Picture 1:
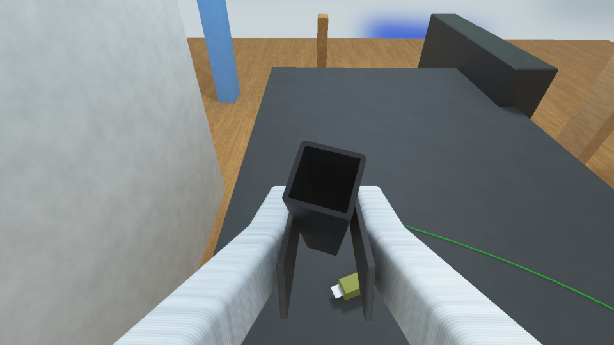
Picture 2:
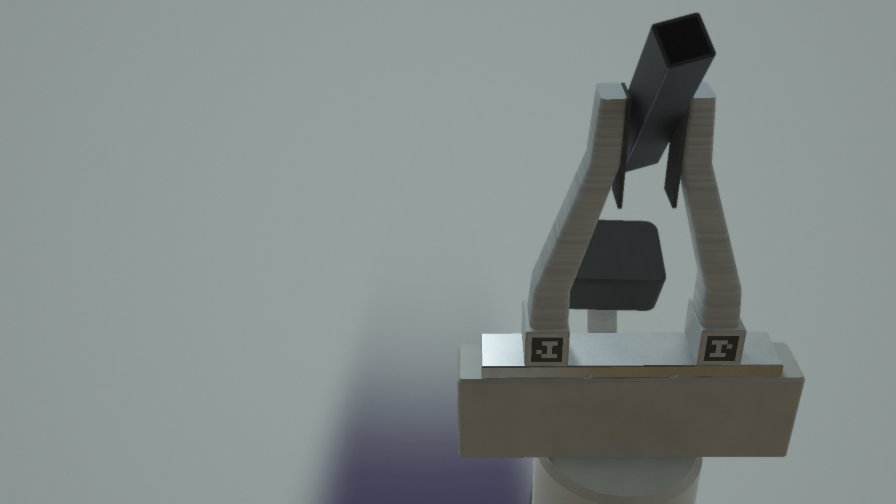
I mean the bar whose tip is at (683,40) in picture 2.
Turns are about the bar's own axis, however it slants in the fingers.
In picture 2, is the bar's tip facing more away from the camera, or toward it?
Toward
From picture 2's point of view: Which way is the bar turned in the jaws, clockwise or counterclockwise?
Counterclockwise
